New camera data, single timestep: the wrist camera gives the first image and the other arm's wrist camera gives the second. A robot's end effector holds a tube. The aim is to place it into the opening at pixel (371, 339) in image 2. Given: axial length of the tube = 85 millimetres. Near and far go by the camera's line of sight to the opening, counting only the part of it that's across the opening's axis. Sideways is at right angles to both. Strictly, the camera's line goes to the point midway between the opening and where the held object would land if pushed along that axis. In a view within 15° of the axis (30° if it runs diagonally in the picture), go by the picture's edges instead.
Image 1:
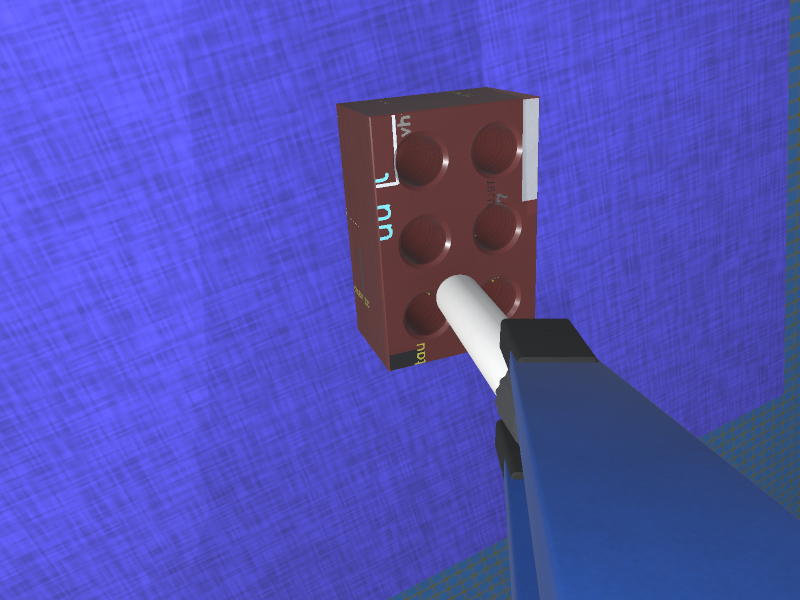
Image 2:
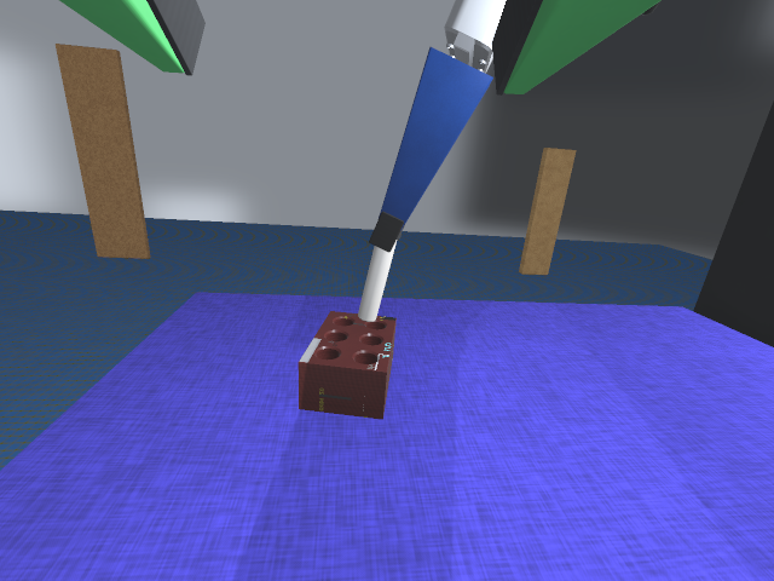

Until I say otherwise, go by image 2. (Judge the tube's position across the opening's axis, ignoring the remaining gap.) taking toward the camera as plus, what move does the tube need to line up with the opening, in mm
+18.0 mm
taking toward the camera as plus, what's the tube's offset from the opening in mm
-18.0 mm
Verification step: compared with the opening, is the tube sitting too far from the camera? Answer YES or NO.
YES
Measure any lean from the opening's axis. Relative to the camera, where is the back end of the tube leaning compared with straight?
Toward the camera
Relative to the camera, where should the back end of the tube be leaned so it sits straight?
Away from the camera
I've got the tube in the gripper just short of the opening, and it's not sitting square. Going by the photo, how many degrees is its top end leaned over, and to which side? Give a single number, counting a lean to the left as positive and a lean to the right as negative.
-10°
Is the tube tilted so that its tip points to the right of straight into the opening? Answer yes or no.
no
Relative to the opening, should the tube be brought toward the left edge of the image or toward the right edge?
It should be brought toward the right edge.
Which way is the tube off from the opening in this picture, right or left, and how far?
Left, 4.9 mm
